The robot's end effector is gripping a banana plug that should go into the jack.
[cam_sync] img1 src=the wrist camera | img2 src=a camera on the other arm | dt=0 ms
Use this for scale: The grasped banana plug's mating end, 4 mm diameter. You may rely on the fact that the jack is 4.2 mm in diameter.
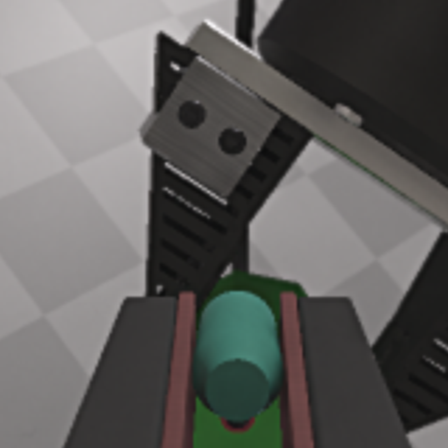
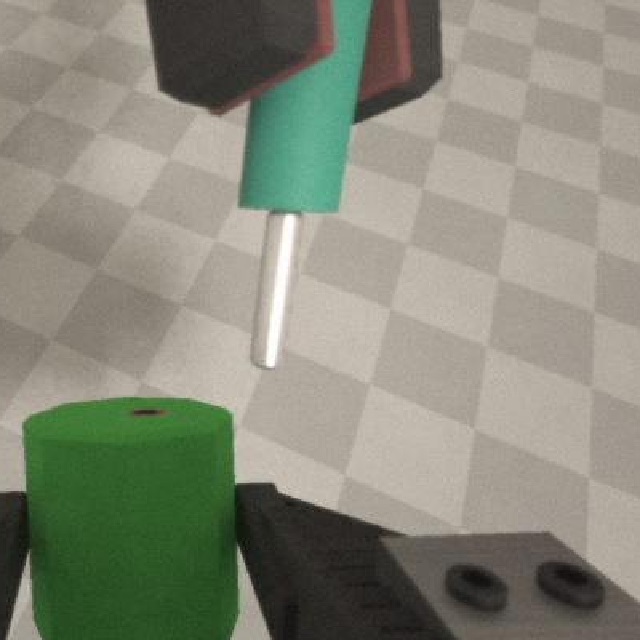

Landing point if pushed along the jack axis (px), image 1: [238, 284]

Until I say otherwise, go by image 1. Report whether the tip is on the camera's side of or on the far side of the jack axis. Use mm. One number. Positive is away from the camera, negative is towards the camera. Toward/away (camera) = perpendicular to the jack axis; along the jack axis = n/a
-24

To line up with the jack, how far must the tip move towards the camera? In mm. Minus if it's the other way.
-24
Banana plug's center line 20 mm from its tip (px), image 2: [288, 191]
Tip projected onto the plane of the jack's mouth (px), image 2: [267, 439]
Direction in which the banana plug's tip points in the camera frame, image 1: [0.00, -0.12, 0.99]

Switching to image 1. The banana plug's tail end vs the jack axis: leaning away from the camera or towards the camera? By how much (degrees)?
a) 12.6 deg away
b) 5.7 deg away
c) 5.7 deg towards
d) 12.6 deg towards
d

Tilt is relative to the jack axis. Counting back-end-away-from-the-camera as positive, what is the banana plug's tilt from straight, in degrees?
-12.6 degrees
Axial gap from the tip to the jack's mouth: 9 mm
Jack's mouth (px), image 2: [145, 412]
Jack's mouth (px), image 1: [237, 417]
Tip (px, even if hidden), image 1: [237, 305]

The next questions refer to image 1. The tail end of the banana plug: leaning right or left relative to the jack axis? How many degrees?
0.5 deg right
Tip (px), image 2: [265, 366]
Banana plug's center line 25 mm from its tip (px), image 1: [237, 339]
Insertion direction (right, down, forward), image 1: [0.02, -0.33, 0.94]
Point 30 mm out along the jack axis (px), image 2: [137, 221]
